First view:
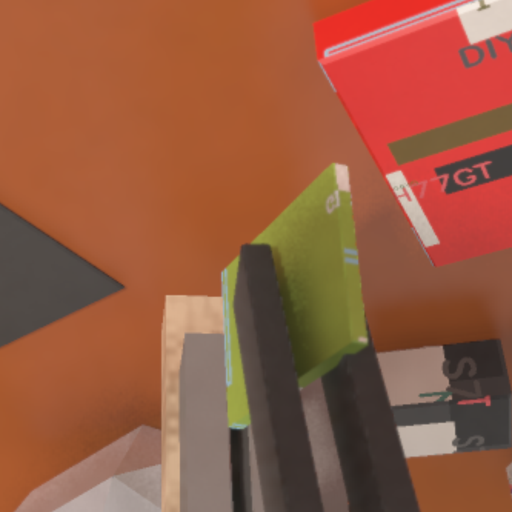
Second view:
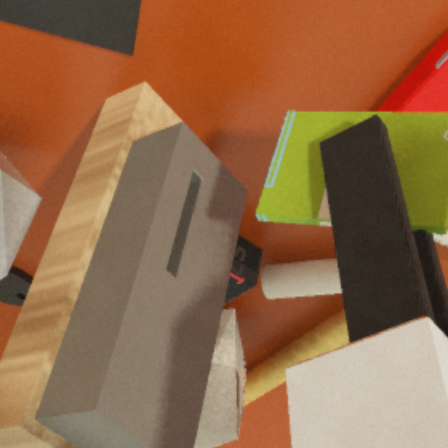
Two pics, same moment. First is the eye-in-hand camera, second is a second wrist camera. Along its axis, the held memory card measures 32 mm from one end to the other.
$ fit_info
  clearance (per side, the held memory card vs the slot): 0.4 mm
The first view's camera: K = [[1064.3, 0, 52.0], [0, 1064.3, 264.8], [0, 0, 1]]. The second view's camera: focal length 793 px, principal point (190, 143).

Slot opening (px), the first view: (239, 445)
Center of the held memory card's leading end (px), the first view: (230, 348)
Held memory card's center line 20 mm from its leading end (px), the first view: (299, 291)
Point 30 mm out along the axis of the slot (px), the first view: (266, 345)
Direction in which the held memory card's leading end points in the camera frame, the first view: [-0.30, 0.43, 0.85]
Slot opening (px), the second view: (186, 221)
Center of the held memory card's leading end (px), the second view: (272, 163)
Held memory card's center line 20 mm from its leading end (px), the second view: (382, 168)
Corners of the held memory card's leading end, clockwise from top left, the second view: (286, 111), (289, 118), (257, 220), (254, 213)
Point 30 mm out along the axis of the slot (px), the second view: (317, 181)
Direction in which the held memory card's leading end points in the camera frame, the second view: [-0.90, -0.03, 0.44]
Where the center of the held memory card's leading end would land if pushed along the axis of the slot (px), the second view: (179, 194)
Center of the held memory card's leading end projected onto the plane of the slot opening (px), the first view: (215, 421)
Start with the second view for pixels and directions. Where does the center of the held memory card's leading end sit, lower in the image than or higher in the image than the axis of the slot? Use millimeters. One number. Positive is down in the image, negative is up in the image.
-5.5
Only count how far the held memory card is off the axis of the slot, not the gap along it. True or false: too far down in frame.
False
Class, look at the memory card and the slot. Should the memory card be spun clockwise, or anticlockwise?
clockwise
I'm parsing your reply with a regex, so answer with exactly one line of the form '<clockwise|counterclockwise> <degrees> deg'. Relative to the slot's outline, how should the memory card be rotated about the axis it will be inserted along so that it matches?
clockwise 3 deg
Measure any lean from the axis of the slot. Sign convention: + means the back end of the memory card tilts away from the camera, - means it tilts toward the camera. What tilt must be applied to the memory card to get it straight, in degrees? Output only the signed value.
-8
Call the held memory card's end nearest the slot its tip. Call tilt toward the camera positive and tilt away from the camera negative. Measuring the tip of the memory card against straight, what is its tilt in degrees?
+8°
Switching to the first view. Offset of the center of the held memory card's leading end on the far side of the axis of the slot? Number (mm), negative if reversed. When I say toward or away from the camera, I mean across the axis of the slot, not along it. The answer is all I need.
+3.0
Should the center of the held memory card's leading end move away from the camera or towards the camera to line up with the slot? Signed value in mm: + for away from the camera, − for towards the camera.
-3.0
